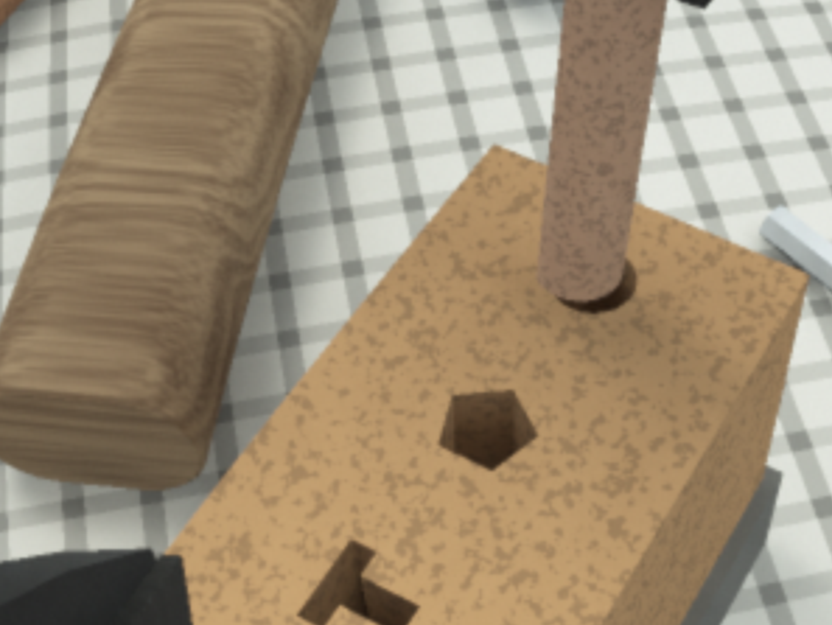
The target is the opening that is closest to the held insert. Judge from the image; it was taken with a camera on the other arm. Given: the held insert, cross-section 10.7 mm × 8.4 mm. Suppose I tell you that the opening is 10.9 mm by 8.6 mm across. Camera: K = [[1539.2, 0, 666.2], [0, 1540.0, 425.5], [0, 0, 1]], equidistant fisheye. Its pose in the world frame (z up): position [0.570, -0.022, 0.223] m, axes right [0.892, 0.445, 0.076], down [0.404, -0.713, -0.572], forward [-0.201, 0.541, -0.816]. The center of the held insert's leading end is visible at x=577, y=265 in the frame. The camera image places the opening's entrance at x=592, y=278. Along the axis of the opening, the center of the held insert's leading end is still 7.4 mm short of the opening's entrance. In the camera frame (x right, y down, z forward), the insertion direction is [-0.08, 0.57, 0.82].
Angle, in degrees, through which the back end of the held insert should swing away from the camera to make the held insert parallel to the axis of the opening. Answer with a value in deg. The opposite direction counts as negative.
-1
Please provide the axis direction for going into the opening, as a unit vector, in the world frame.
[0.00, 0.00, -1.00]
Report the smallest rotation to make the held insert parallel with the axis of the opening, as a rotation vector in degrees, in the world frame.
[2, -2, 0]
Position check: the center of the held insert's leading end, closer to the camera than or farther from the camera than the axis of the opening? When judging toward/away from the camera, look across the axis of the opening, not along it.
Closer
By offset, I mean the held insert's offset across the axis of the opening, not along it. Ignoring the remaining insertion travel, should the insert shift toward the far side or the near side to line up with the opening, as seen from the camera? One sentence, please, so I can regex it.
It should shift toward the far side.
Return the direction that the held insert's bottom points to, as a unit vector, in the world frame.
[-0.04, -0.03, -1.00]
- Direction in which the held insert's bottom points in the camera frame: [-0.13, 0.58, 0.81]
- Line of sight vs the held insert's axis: 42 deg
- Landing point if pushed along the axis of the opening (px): x=575, y=306
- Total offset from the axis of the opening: 4.9 mm
